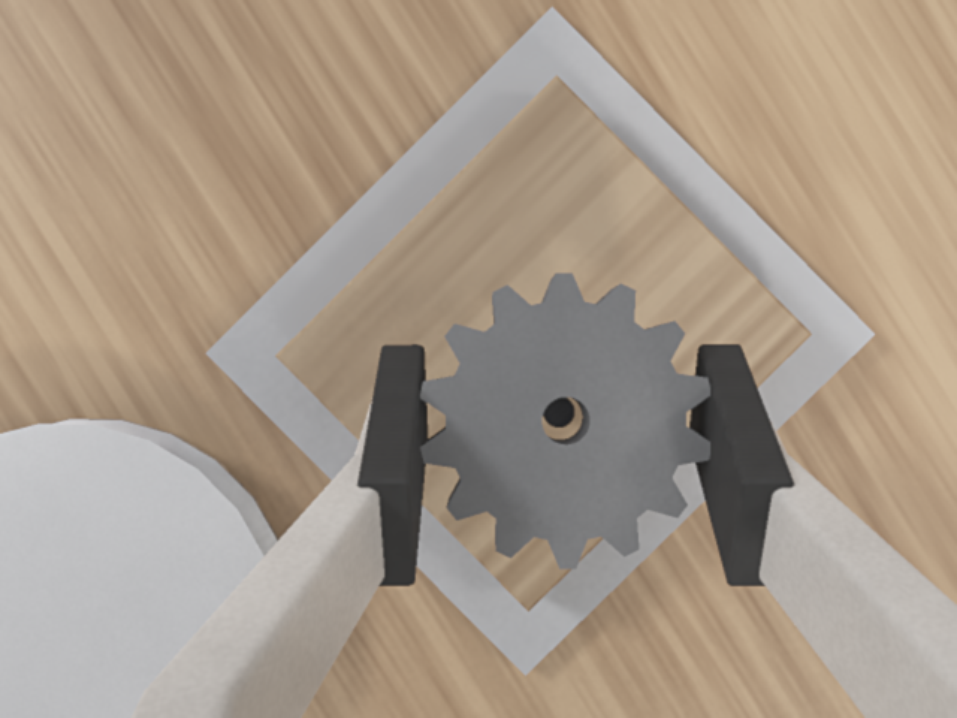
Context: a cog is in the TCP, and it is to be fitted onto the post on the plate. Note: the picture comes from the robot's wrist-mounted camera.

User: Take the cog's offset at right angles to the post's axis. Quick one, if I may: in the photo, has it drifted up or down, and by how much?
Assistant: Down, 0.6 mm
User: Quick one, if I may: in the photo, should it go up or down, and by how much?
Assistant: Up, 0.6 mm
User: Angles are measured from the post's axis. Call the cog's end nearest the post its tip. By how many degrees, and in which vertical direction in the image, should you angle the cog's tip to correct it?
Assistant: 2° up
